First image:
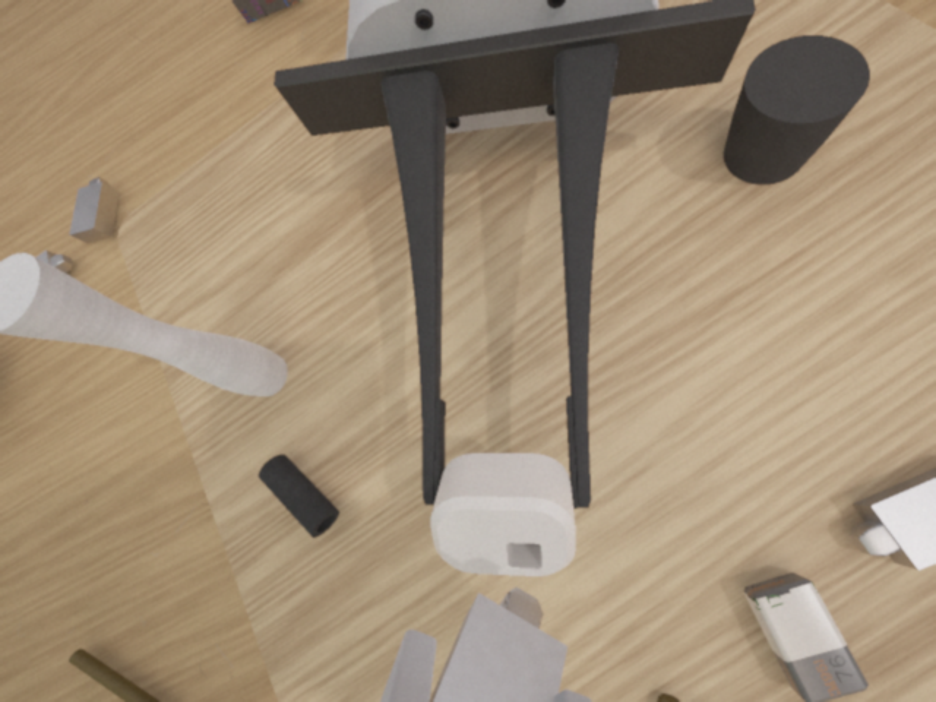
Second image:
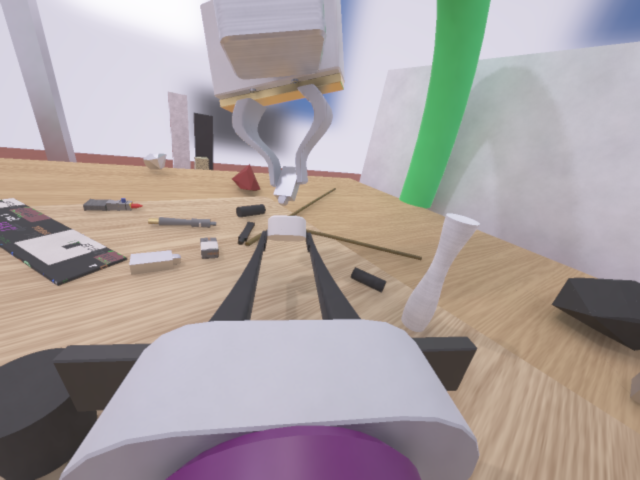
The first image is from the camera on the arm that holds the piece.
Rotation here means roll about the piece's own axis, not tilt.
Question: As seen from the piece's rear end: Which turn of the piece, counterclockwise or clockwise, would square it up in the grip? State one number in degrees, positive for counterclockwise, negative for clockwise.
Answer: 0

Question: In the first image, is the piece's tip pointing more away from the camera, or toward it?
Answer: away

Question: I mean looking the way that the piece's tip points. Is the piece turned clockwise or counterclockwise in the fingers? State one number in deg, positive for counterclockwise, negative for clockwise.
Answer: 0
